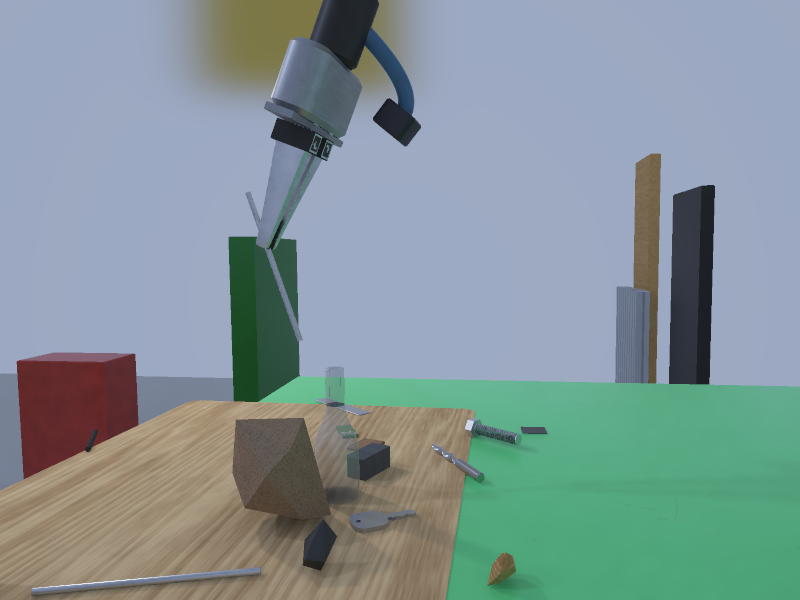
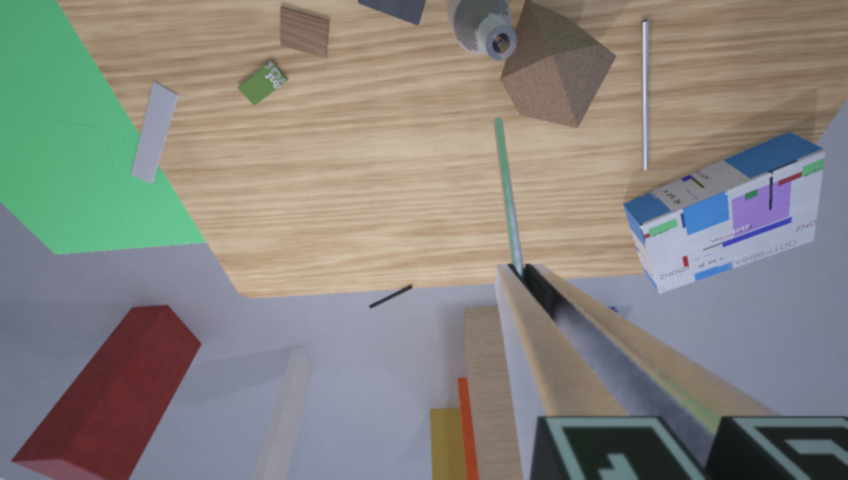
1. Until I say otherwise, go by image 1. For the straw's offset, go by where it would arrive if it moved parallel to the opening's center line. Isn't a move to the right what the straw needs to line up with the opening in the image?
Yes

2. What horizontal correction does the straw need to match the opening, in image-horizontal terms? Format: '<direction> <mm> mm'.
right 28.0 mm

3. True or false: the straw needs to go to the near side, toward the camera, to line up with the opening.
True

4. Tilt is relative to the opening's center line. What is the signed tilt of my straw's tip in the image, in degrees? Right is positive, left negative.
18°

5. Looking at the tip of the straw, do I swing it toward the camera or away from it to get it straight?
Away

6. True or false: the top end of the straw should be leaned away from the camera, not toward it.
False

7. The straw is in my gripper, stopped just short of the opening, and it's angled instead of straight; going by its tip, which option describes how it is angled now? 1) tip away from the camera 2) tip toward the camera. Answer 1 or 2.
2
